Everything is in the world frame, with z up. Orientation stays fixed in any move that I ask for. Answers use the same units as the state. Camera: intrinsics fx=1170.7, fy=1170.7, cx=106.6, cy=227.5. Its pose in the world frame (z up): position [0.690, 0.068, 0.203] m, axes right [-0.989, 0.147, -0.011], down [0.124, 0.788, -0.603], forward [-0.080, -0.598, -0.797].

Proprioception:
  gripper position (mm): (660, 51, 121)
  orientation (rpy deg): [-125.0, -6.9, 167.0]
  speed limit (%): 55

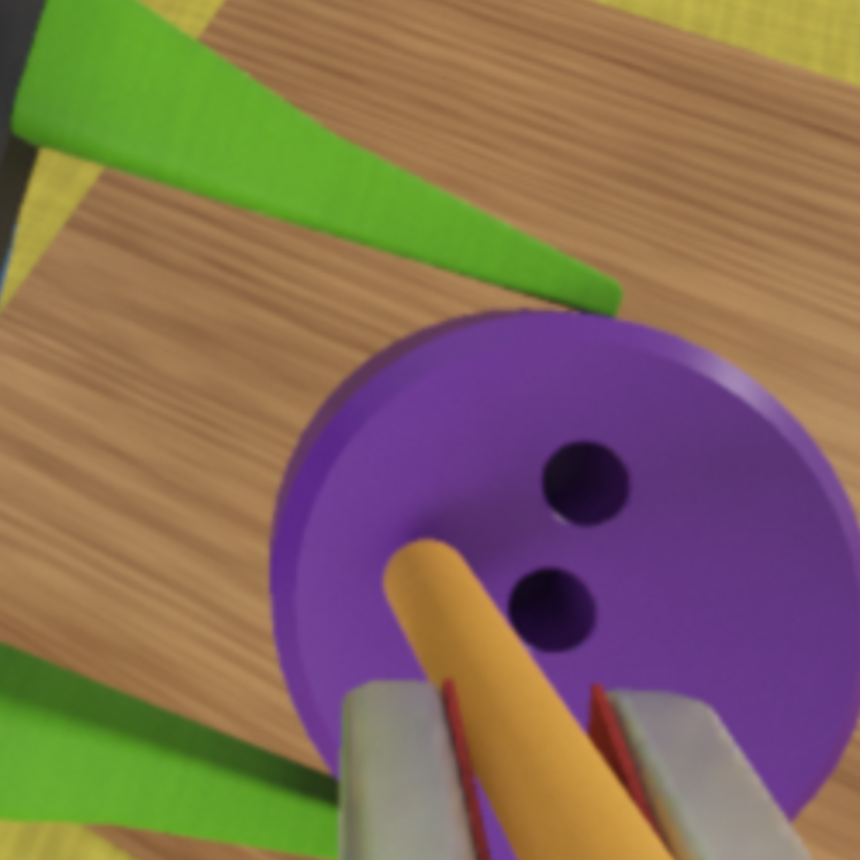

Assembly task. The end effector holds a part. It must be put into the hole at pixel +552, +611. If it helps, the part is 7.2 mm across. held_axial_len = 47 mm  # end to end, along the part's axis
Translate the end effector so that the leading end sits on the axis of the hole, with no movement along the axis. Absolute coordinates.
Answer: (649, 56, 120)
